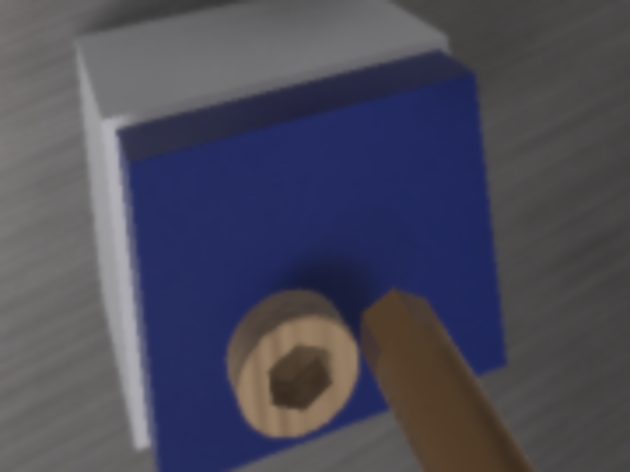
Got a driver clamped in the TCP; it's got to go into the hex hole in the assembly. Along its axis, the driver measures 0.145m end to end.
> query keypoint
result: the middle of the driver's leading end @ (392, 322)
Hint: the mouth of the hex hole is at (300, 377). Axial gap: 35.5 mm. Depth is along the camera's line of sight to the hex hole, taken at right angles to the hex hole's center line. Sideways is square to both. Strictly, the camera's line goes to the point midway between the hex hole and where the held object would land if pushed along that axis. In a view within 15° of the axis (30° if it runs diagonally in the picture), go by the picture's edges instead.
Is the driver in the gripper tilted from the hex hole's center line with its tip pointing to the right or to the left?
Right
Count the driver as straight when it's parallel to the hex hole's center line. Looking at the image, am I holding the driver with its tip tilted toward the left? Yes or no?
No
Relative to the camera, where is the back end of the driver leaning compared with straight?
Away from the camera
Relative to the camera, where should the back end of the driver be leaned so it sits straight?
Toward the camera
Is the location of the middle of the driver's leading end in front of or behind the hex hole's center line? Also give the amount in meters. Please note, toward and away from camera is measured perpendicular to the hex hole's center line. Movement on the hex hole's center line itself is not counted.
0.0150 m in front
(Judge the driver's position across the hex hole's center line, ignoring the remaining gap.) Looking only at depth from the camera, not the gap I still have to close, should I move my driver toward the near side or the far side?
Toward the far side.
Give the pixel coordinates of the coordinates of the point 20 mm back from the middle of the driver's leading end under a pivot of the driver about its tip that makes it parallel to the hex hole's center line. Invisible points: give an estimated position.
(445, 395)
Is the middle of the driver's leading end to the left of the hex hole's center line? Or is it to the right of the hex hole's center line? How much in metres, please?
0.0111 m right
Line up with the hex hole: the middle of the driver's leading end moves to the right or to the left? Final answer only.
Left
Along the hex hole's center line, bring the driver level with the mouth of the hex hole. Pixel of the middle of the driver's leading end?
(324, 227)
